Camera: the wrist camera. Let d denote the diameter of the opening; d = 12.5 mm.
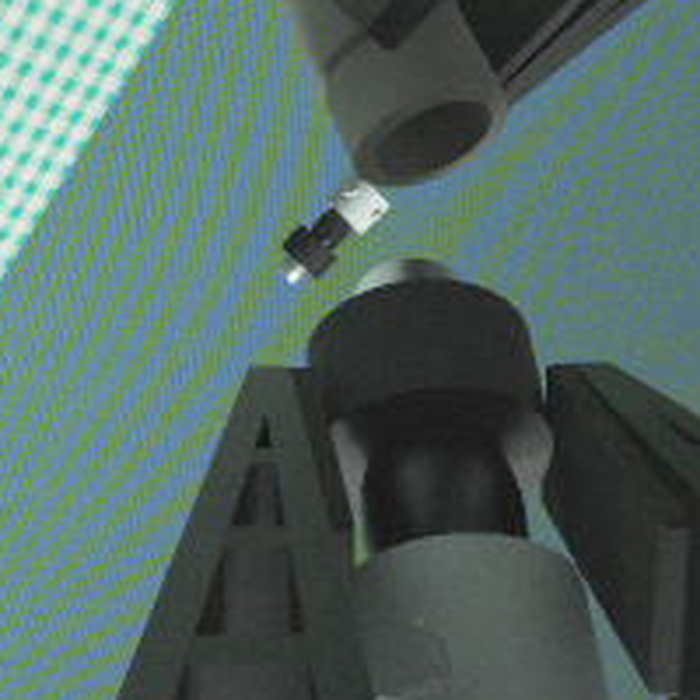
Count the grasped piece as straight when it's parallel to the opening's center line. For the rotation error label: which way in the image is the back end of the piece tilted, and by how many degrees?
Left, 11°
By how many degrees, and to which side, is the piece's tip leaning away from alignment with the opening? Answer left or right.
11 degrees, right
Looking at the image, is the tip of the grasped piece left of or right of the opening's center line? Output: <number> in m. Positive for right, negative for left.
-0.0086
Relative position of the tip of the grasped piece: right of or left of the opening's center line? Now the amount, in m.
0.0086 m left
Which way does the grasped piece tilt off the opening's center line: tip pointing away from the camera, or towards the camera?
Away
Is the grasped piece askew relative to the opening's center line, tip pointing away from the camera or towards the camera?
Away
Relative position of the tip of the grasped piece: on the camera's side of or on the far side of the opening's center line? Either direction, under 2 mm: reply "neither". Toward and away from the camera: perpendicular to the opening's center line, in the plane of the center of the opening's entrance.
Far side
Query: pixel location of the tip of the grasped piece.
(407, 294)
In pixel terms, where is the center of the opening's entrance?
(432, 140)
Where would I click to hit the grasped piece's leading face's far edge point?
(420, 326)
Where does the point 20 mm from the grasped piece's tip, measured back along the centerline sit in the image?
(433, 461)
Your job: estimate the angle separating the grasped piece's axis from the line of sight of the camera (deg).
49
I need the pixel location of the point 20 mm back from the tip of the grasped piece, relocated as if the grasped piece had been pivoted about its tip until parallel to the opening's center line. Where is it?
(489, 476)
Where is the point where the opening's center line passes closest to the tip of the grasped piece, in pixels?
(476, 230)
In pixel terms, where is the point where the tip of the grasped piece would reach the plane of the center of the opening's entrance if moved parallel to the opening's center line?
(368, 205)
